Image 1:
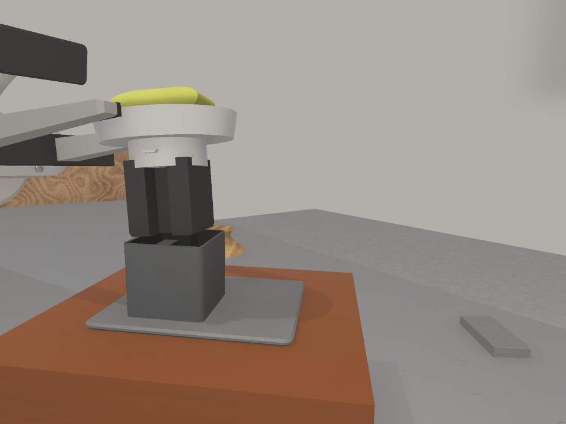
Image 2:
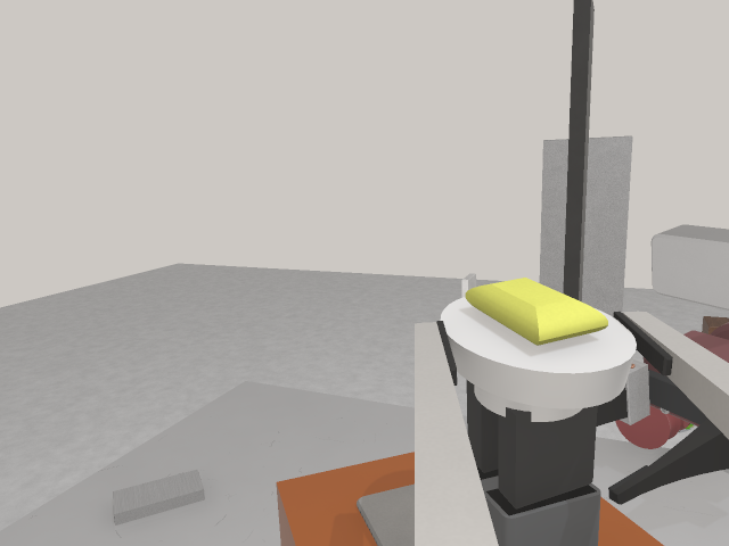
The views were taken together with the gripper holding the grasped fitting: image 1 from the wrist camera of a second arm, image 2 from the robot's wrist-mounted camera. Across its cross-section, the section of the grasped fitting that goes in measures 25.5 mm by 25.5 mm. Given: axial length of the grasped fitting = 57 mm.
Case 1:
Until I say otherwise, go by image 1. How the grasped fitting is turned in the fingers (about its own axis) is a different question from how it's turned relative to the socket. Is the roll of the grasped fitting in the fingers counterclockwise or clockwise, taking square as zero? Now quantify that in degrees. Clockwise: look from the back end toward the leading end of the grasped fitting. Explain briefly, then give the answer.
Across its leading end, its midline runs from (147, 232) to (203, 230)
Square in the fingers, that would run from (154, 230) to (197, 232)
So it's rolled about 21° counterclockwise
So: counterclockwise, 21°

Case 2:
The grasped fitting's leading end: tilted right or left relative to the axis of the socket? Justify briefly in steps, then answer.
Leading end at (175, 231)
50 mm back along its center line: (165, 109)
If it were straight, that would be at (171, 107)
The difference has a component of 6.2 px left
At about 2.63 px/mm, that's 6.2 / 2.63 = 2.4 mm
Its back end leans asin(2.4 / 50) = 3° that way, so its leading end points right
So: right

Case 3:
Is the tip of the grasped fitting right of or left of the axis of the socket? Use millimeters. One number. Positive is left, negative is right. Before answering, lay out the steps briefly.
Leading end at (175, 231), socket at (178, 236)
Gap along the axis ≈ 2.1 mm
Pushed straight in, it lands at (175, 236)
Its miss has a component of 3.3 px left
Scale that way ≈ 2.49 px/mm
Offset = 3.3 / 2.49 = 1.3 mm
So: 1.3

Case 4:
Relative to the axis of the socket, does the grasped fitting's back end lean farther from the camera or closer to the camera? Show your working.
If it were straight, the grasped fitting would be seen about 78° from end-on
It's seen about 83° from end-on
Its back end leans 83 - 78 = 5° farther from the camera, so its leading end points closer to the camera
So: farther
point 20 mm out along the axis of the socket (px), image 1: (177, 188)
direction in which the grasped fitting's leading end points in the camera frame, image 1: [0.05, 0.99, 0.09]
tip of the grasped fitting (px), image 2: (527, 470)
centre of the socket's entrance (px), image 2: (523, 475)
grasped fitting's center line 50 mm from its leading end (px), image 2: (530, 314)
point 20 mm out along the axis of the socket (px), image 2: (524, 413)
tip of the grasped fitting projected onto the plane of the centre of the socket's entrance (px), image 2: (527, 477)
